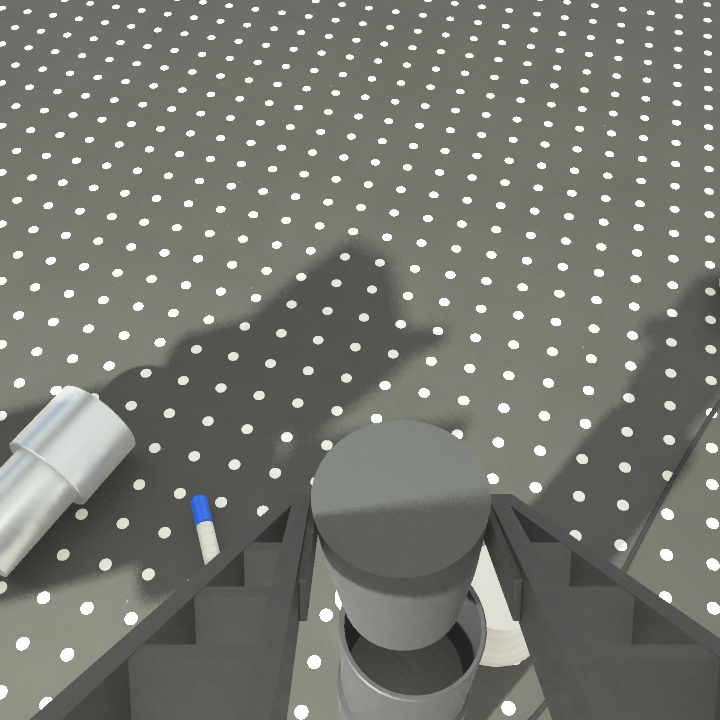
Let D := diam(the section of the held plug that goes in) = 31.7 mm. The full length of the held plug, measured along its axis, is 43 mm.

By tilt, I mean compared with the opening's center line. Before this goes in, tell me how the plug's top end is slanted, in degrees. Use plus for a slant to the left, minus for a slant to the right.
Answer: +3.3°
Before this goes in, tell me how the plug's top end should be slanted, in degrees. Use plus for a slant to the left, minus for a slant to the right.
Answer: -3.3°
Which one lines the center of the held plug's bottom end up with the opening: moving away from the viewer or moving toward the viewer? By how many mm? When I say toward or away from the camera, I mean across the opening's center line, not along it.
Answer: 2 mm toward
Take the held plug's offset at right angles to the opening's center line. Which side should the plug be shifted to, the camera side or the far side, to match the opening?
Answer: The camera side, 2 mm.
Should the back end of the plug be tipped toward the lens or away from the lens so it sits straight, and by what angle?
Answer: Toward the lens, 3.4°
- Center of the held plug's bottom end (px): (402, 590)
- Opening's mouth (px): (412, 624)
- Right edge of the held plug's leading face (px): (462, 599)
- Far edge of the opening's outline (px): (421, 559)
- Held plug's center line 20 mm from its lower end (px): (401, 550)
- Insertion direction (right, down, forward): [0.00, 0.58, 0.82]
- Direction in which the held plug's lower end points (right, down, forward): [0.05, 0.63, 0.77]
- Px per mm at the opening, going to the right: 4.2
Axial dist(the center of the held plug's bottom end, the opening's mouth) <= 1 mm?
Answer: No
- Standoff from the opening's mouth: 14 mm
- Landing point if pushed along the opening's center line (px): (399, 611)
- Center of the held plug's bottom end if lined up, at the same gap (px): (415, 603)
